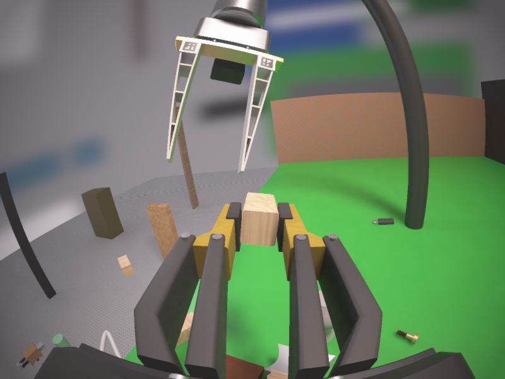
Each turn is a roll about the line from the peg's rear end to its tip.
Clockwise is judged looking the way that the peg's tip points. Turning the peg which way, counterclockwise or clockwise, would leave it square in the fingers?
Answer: counterclockwise
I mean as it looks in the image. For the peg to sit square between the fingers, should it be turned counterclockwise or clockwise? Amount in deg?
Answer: counterclockwise, 5°
